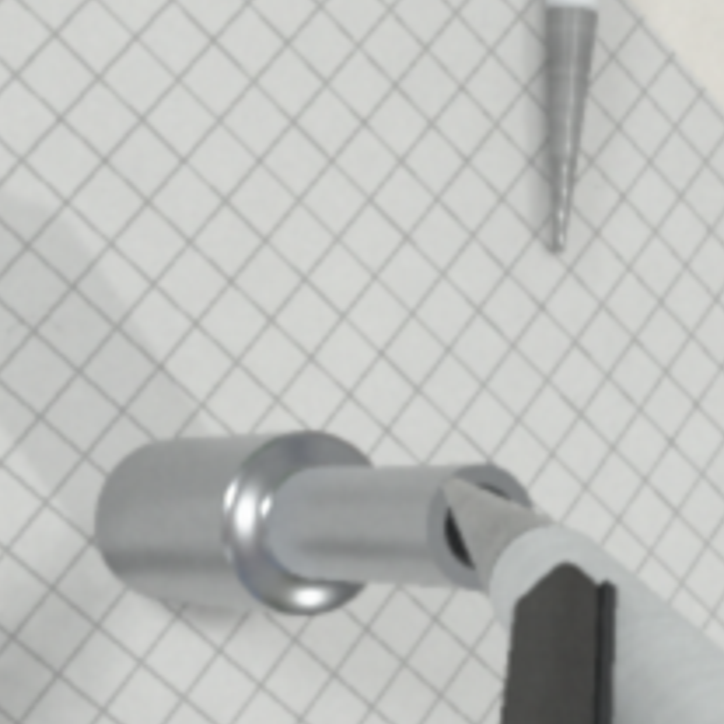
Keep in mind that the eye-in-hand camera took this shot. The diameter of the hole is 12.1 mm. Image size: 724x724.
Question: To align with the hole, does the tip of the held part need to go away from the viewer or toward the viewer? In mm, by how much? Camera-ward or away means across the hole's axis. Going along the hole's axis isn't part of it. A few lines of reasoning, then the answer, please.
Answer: Leading end at (452, 486), hole at (482, 527)
Gap along the axis ≈ 39.9 mm
Pushed straight in, it lands at (303, 487)
Its miss has a component of 179.6 px toward the viewer
Scale that way ≈ 6.51 px/mm
Offset = 179.6 / 6.51 = 27.6 mm
So: away, 27.6 mm
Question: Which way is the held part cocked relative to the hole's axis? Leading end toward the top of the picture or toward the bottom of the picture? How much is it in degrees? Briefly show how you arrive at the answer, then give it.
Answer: Leading end at (452, 486)
50 mm back along its center line: (546, 581)
If it were straight, that would be at (708, 484)
The difference has a component of 98.0 px toward the bottom of the picture
At about 10.55 px/mm, that's 98.0 / 10.55 = 9.3 mm
Its rear end leans asin(9.3 / 50) = 11° that way, so its leading end points toward the top of the picture
So: up, 11°
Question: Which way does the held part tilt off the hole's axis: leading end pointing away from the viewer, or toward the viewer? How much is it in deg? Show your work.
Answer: Leading end at (452, 486)
50 mm back along its center line: (546, 581)
If it were straight, that would be at (708, 484)
The difference has a component of 139.7 px toward the viewer
At about 8.66 px/mm, that's 139.7 / 8.66 = 16.1 mm
Its rear end leans asin(16.1 / 50) = 19° that way, so its leading end points away from the viewer
So: away, 19°
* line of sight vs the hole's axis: 30°
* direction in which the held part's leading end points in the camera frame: [-0.27, -0.11, 0.96]
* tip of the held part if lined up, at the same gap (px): (645, 531)
